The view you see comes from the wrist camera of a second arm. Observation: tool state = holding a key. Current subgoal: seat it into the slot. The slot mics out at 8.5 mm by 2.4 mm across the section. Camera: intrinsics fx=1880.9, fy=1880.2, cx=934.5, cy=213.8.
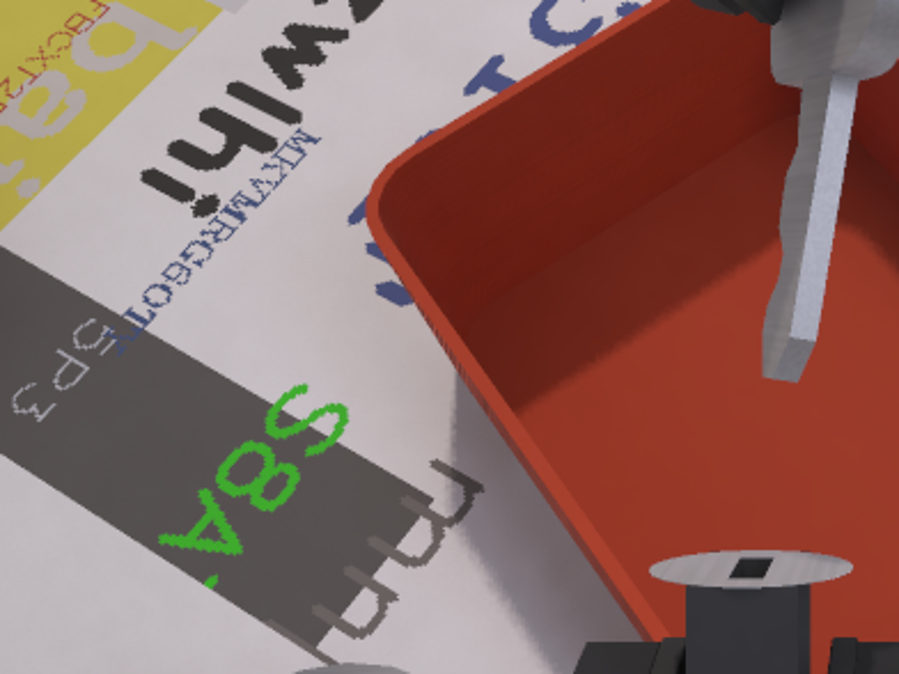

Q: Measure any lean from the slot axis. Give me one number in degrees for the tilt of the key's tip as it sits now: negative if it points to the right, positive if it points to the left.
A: +9°
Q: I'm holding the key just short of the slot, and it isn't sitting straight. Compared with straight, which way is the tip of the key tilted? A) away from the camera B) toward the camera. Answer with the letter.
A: B
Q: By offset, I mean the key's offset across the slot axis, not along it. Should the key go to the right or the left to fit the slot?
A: It should go to the left.
